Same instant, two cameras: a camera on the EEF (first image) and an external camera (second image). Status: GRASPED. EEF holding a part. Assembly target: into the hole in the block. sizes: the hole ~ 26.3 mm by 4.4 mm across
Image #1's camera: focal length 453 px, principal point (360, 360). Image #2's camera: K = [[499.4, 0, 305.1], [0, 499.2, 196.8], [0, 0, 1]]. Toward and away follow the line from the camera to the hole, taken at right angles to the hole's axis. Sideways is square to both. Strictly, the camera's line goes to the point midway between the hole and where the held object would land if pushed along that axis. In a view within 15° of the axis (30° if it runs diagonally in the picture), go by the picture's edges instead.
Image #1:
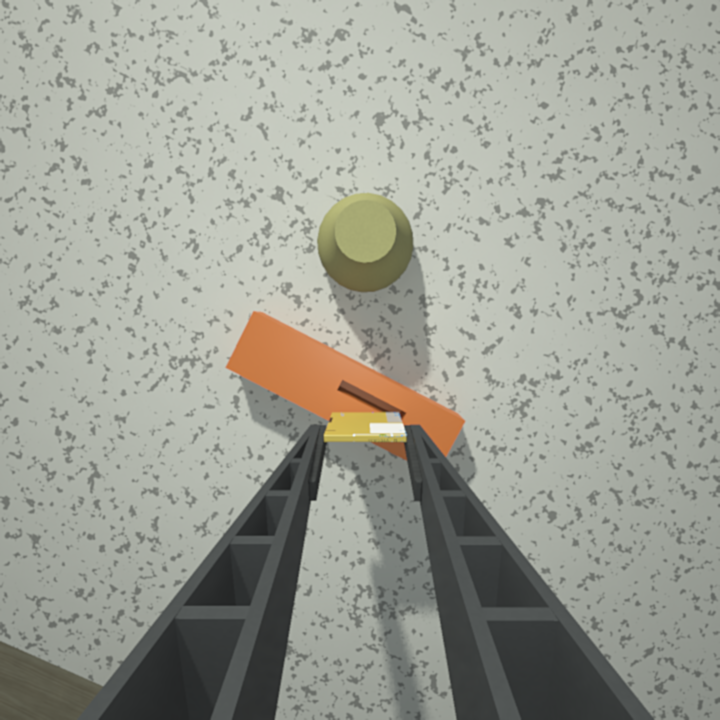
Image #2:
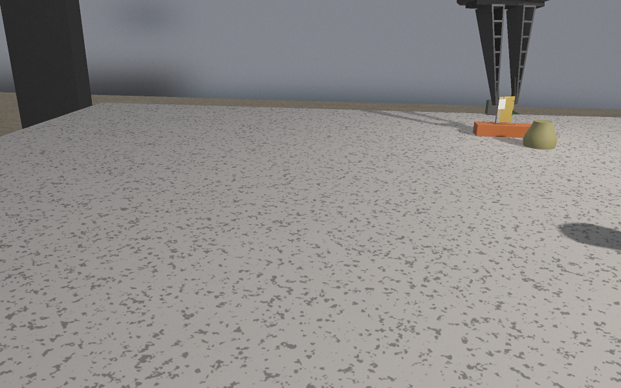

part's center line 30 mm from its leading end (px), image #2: (506, 98)
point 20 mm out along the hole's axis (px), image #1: (372, 412)
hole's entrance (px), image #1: (371, 401)
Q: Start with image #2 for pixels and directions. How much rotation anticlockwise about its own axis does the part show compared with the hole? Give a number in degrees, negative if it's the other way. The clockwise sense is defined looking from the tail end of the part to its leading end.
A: 28
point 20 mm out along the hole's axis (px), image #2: (506, 108)
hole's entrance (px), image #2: (504, 124)
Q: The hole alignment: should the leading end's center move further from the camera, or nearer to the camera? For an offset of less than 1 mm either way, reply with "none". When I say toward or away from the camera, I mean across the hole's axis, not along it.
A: nearer
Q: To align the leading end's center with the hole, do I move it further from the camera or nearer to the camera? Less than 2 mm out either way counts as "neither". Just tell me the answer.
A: nearer
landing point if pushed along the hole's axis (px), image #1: (365, 414)
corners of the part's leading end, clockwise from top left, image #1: (332, 412), (398, 412), (398, 418), (332, 418)
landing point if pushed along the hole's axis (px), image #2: (502, 123)
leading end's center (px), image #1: (365, 415)
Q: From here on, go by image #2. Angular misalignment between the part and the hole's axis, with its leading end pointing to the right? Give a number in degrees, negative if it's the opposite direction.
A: 0
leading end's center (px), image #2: (503, 122)
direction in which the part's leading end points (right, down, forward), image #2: [-0.01, 0.95, 0.33]
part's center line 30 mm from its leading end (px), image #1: (365, 437)
